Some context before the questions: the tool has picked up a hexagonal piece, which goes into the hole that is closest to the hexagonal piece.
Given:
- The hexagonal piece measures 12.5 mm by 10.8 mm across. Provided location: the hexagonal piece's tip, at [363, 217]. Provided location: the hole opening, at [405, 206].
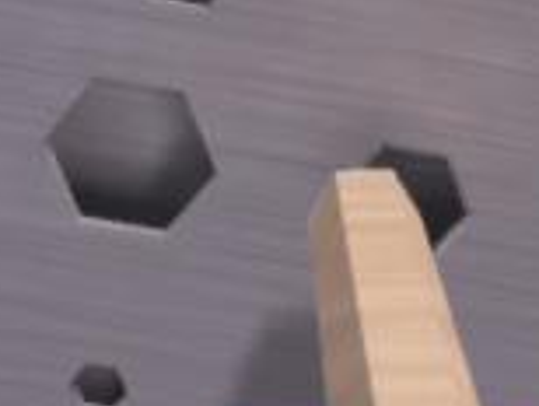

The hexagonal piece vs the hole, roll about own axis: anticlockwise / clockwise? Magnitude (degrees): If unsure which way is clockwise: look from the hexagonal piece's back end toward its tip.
anticlockwise, 10°

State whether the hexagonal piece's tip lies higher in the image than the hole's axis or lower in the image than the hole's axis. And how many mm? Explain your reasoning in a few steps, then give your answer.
Tip at [363, 217], hole at [405, 206]
Gap along the axis ≈ 11.0 mm
Pushed straight in, it lands at [366, 192]
Its miss has a component of 14.2 px toward the top of the picture
Scale that way ≈ 8.32 px/mm
Offset = 14.2 / 8.32 = 1.7 mm
Final answer: higher, 1.7 mm

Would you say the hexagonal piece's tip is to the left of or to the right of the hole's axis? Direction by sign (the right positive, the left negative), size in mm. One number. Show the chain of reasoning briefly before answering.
Tip at [363, 217], hole at [405, 206]
Gap along the axis ≈ 11.0 mm
Pushed straight in, it lands at [366, 192]
Its miss has a component of 39.0 px to the left
Scale that way ≈ 8.59 px/mm
Offset = 39.0 / 8.59 = 4.5 mm
Final answer: -4.5

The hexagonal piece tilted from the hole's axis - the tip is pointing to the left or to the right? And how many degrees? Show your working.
Tip at [363, 217]
50 mm back along its center line: [398, 381]
If it were straight, that would be at [347, 373]
The difference has a component of 51.1 px to the right
At about 11.72 px/mm, that's 51.1 / 11.72 = 4.4 mm
Its back end leans asin(4.4 / 50) = 5° that way, so its tip points to the left
Final answer: left, 5°

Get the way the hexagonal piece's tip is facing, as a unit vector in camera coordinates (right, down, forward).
[-0.09, -0.34, 0.94]

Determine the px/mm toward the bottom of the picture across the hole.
8.3
